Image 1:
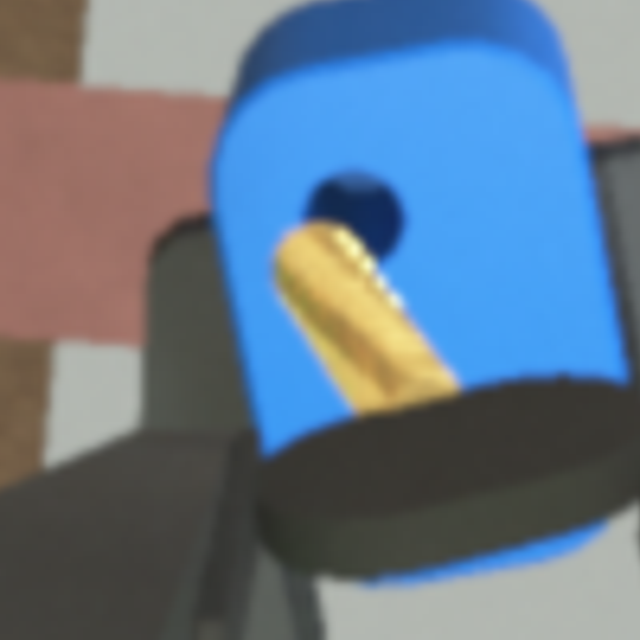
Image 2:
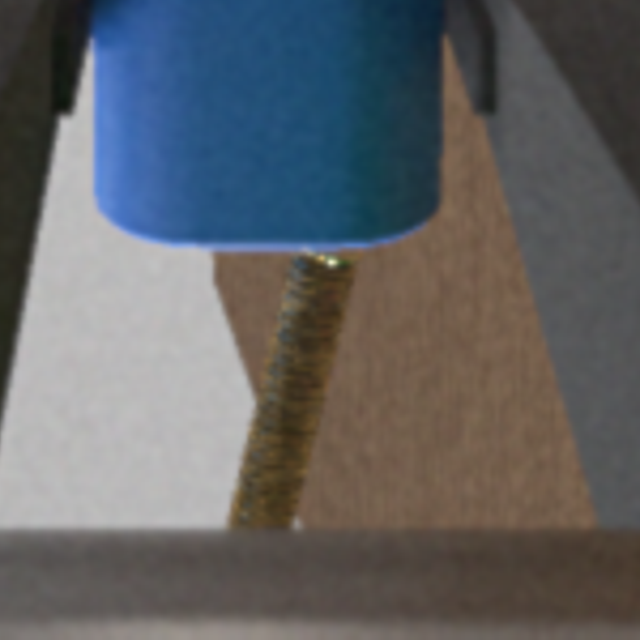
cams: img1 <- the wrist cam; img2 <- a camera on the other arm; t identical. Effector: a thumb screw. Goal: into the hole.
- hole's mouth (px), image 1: (353, 221)
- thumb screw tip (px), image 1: (313, 265)
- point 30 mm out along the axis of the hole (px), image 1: (336, 379)
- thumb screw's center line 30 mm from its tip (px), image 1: (439, 447)
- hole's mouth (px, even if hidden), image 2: (305, 103)
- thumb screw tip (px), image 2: (328, 242)
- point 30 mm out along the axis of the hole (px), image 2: (303, 492)
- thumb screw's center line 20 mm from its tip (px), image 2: (266, 499)
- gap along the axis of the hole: 10.8 mm
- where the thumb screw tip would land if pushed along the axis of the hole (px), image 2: (330, 100)
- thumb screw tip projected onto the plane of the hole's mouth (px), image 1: (321, 215)

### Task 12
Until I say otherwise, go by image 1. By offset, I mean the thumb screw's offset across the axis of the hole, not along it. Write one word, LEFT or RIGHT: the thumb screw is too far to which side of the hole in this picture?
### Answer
LEFT

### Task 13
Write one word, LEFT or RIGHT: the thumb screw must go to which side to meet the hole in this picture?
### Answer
RIGHT

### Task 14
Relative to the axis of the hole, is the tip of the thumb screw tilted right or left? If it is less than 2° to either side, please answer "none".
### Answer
left

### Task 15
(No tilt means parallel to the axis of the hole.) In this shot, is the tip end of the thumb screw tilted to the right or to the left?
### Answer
It's tilted to the left.

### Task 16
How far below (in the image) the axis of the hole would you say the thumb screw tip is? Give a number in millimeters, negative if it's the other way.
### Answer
-0.4

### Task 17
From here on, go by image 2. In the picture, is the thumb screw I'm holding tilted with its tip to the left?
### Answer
No

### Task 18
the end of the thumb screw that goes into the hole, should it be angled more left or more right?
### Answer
left

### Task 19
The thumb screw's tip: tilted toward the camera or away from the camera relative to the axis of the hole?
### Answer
away

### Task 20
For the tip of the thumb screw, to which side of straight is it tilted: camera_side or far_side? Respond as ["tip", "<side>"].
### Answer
["tip", "far_side"]
